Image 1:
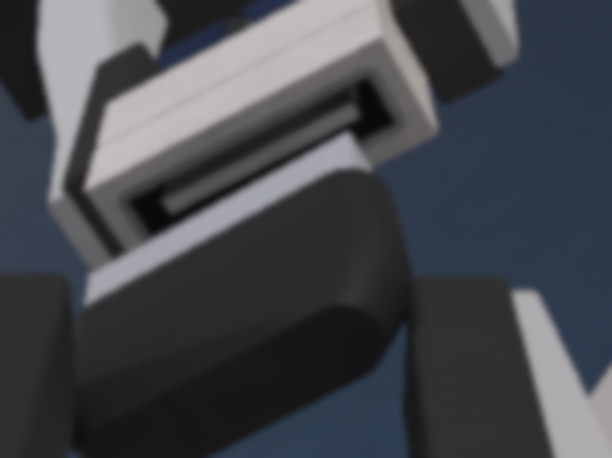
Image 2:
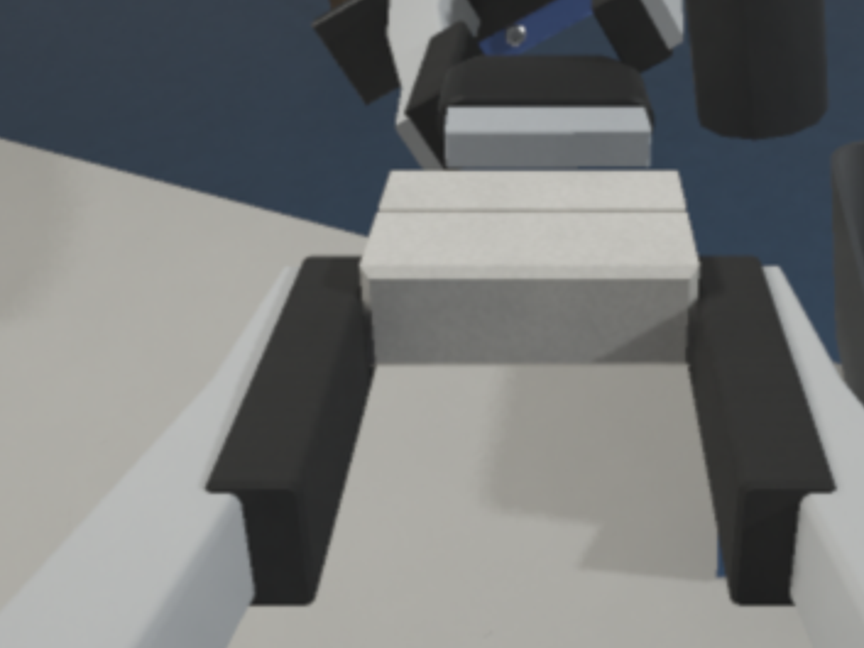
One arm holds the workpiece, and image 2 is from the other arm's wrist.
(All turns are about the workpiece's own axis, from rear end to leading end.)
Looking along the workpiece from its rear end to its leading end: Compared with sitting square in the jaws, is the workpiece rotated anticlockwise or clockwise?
anticlockwise
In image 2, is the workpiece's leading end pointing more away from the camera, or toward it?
toward
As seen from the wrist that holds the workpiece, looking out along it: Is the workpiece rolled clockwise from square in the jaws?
no
